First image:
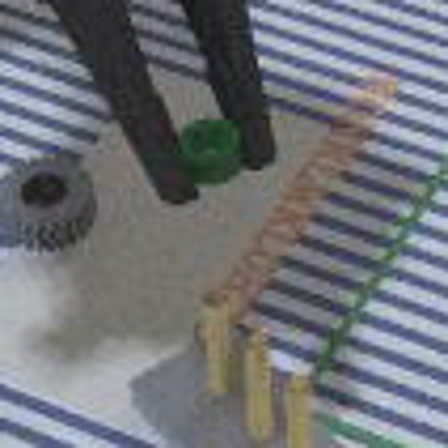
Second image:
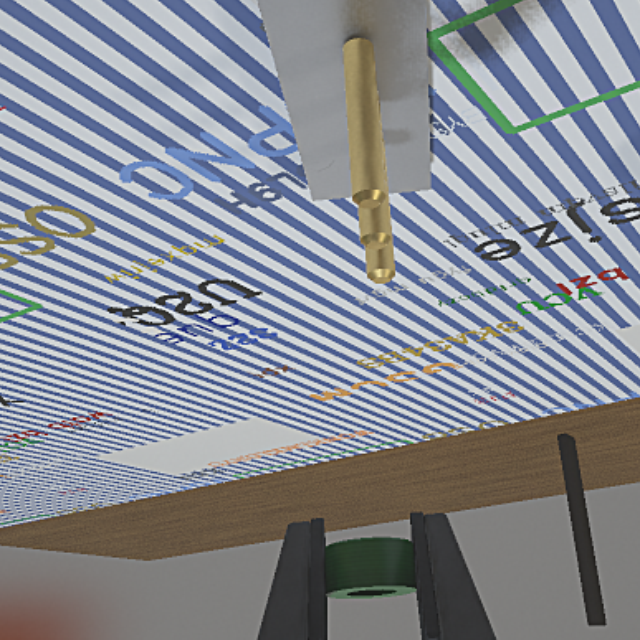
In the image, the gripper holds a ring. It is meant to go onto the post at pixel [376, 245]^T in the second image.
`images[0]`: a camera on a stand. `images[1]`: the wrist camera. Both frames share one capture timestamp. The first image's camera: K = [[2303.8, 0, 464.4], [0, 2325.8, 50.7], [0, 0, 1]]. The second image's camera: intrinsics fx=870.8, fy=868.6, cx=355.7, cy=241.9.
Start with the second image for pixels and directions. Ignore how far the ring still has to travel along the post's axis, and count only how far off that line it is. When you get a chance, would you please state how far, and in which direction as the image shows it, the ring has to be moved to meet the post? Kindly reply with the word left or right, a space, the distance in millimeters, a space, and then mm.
right 4.8 mm

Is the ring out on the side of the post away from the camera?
No

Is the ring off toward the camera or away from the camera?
toward the camera
